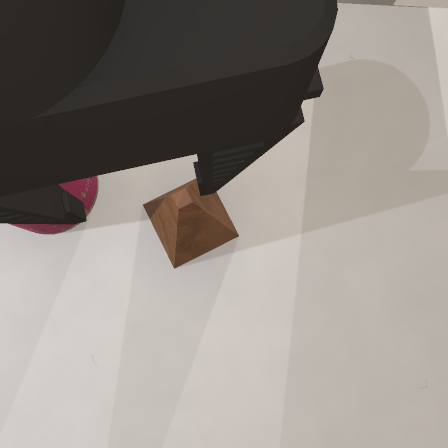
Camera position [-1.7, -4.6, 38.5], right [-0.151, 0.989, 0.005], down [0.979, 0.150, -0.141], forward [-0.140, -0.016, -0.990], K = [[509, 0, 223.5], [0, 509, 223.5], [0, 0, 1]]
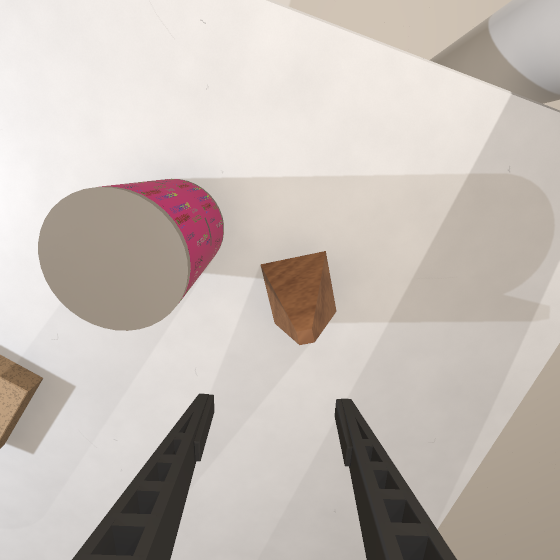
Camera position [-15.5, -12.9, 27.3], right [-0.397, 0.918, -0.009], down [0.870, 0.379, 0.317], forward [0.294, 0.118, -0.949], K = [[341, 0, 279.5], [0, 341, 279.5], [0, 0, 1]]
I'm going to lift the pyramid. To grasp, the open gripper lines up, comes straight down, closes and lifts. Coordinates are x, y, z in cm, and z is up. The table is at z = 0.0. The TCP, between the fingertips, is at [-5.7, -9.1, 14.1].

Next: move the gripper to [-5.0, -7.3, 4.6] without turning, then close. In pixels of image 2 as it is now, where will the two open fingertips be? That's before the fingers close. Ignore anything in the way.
[258, 334] and [333, 336]

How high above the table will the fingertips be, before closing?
4.6 cm

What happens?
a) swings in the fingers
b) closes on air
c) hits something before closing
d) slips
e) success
d

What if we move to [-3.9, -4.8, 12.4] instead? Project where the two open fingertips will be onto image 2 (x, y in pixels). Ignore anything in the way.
[283, 433] and [386, 437]

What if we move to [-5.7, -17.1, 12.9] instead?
[60, 328] and [179, 332]

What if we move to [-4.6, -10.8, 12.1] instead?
[183, 383] and [290, 386]

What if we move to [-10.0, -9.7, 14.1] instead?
[234, 320] and [366, 325]
